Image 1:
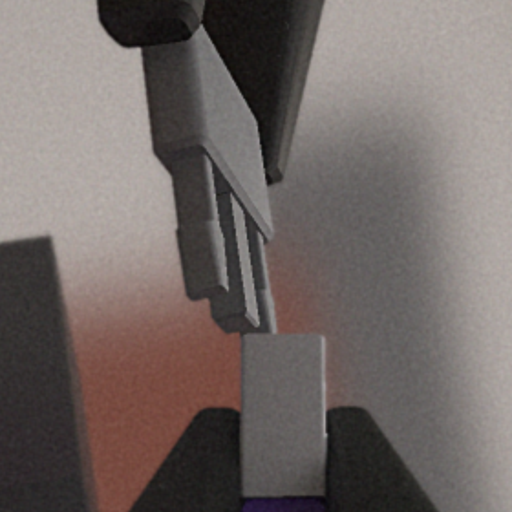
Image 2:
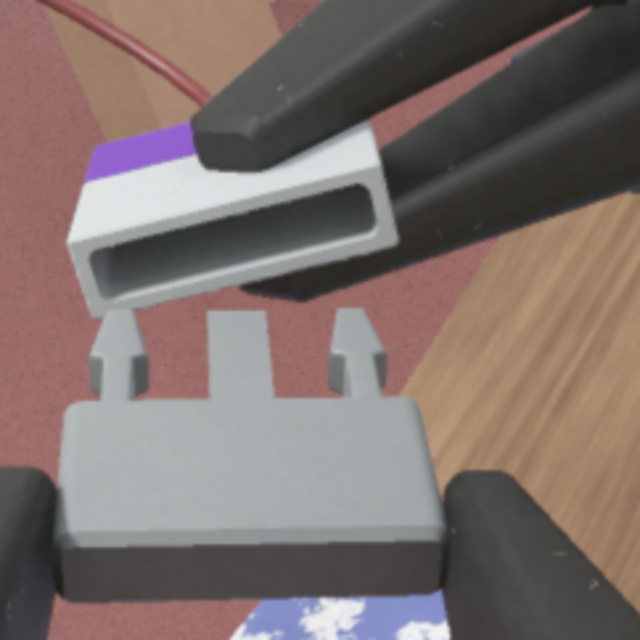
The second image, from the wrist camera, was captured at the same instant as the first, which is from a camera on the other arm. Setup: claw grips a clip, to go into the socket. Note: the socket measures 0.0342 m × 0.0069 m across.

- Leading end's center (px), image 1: x=236, y=325
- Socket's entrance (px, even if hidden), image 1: x=282, y=382
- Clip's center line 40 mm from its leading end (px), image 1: x=204, y=93
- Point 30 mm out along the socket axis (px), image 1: x=281, y=196
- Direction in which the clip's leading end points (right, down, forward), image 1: [0.14, 0.94, -0.30]
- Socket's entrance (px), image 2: x=233, y=243
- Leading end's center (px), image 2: x=236, y=329
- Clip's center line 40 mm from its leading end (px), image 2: x=251, y=544
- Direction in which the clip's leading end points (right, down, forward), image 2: [-0.07, -0.58, 0.81]
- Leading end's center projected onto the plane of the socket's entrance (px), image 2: x=236, y=298
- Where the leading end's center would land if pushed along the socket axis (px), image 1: x=235, y=385

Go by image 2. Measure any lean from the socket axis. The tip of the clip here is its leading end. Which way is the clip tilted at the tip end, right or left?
Left

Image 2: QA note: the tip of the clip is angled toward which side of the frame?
Left

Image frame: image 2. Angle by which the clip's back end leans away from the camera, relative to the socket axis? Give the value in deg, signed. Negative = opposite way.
7

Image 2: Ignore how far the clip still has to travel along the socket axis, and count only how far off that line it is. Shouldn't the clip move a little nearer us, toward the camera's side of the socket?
Yes

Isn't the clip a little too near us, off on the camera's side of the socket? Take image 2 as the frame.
No

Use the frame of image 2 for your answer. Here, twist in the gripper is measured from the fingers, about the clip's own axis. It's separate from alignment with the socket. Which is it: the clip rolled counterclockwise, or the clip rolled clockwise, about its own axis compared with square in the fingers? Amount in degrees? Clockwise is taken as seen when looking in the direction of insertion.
0 degrees

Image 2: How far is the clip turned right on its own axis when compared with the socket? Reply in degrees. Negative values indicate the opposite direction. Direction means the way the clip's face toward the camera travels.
15

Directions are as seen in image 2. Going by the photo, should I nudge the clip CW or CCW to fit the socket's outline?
Nudge it 15° CCW.

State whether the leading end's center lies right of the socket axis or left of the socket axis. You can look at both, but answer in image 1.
Left

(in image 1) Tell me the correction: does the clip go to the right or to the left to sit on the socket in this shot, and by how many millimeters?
To the right, 6.8 millimeters
